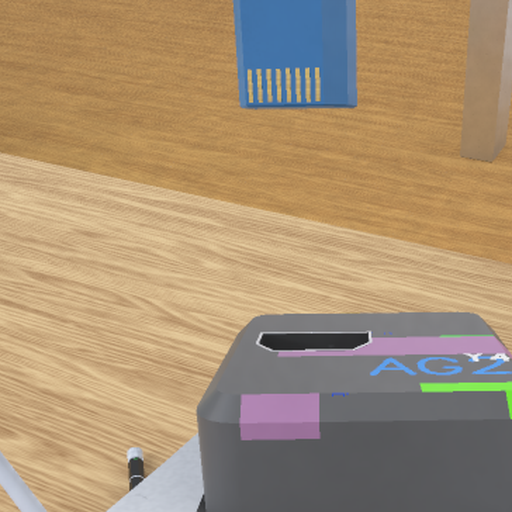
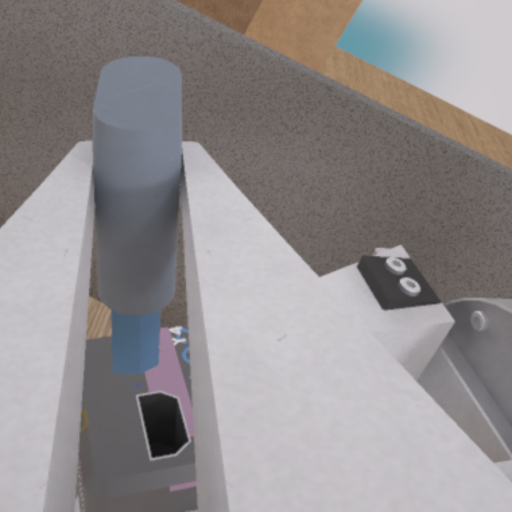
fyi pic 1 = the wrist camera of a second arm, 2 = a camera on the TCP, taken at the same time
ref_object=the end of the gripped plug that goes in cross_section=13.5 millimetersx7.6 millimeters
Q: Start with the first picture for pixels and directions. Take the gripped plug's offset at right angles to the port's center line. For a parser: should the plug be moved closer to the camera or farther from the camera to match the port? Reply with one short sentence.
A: It should be moved closer to the camera.
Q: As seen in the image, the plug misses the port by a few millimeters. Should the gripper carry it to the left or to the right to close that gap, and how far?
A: To the right, 1.3 mm
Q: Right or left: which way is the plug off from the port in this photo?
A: It's off to the left.
